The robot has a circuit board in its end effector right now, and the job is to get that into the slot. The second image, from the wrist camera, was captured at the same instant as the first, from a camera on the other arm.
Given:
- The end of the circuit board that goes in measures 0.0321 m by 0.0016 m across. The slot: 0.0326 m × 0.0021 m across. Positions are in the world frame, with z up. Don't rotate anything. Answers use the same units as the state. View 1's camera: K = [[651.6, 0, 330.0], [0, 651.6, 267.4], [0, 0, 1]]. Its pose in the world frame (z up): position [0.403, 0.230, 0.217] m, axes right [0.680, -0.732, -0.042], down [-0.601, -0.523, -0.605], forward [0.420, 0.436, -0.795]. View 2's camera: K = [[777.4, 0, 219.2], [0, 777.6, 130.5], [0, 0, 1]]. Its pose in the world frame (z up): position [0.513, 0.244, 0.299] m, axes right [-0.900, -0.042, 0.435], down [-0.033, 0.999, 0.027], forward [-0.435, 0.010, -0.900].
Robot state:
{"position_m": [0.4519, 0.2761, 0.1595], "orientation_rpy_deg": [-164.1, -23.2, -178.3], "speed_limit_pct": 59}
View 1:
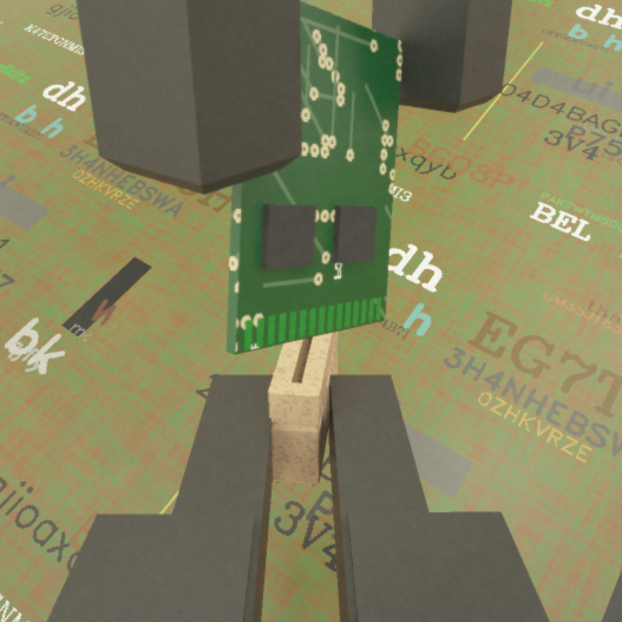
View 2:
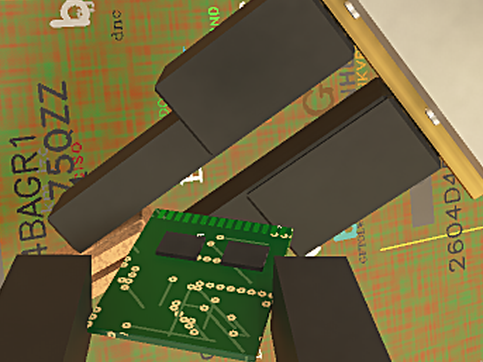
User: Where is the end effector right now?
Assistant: [0.4519, 0.2761, 0.1595]

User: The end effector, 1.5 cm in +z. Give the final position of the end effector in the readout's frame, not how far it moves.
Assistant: [0.4519, 0.2761, 0.1745]

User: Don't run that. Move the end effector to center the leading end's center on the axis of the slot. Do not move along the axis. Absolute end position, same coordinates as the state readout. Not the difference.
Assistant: [0.4798, 0.3074, 0.1377]
